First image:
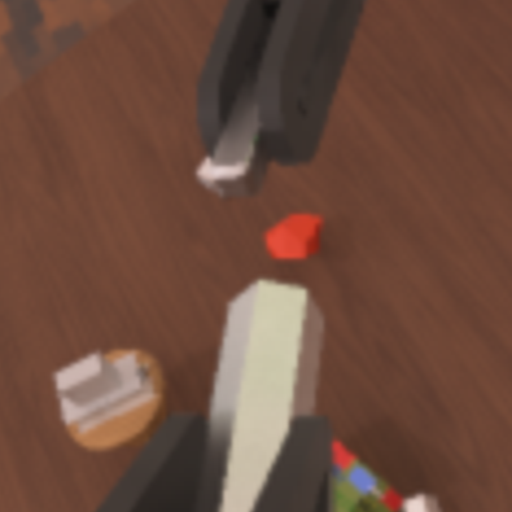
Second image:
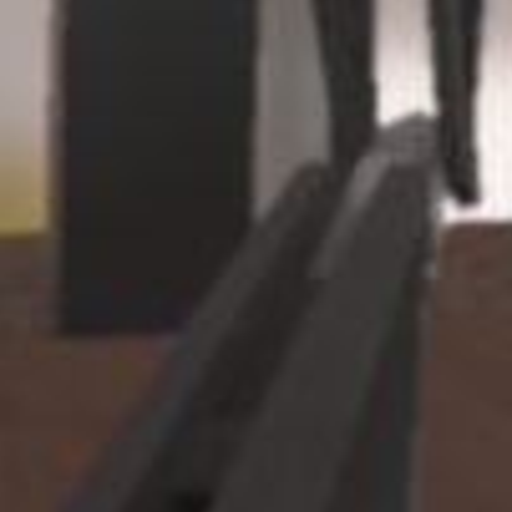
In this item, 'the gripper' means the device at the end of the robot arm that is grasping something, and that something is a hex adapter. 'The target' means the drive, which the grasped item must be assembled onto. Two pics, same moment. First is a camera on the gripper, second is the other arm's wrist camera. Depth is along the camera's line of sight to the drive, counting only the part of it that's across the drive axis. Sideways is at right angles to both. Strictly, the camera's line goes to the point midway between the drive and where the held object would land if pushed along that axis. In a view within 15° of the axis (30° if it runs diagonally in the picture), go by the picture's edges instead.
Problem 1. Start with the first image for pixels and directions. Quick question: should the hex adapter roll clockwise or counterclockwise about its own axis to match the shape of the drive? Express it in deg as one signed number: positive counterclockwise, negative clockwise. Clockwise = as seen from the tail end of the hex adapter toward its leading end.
-3
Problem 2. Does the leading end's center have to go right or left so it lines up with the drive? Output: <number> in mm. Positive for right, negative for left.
-11.6
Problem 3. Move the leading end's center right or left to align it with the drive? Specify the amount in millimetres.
left, 11.6 mm
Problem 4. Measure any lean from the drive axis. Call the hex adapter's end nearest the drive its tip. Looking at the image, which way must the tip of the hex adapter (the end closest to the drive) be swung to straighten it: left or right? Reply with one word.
right
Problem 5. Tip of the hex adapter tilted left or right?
Left
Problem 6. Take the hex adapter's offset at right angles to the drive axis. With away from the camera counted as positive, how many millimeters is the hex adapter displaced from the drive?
13.0 mm
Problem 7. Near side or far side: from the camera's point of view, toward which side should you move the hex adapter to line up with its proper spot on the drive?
Near side
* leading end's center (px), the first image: (277, 309)
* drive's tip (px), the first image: (232, 187)
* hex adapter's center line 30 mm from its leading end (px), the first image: (252, 477)
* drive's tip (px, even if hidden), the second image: (391, 175)
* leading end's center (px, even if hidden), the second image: (388, 261)
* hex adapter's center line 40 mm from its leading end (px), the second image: (414, 155)
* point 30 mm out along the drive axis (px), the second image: (428, 95)
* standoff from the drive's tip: 9.5 mm
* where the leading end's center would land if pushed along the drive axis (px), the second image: (375, 293)
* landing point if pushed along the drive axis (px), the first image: (289, 264)
